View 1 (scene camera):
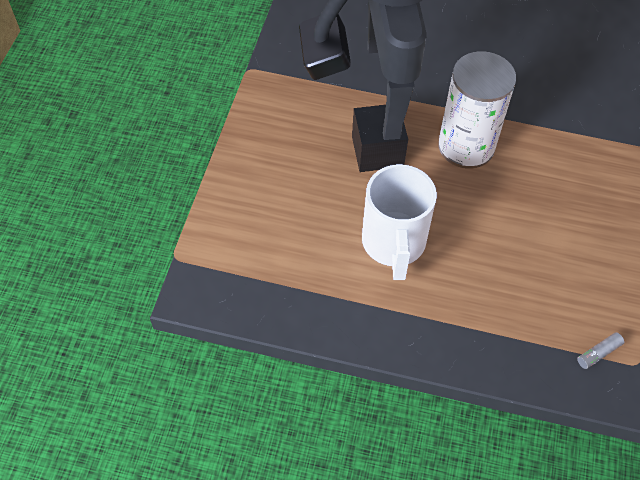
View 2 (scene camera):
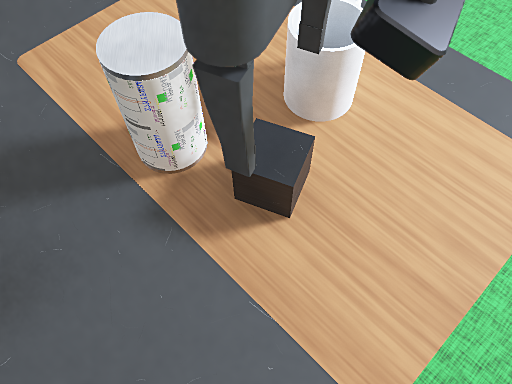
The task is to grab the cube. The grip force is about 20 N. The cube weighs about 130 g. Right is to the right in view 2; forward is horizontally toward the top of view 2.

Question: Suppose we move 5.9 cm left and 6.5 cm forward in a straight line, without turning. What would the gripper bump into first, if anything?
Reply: The can
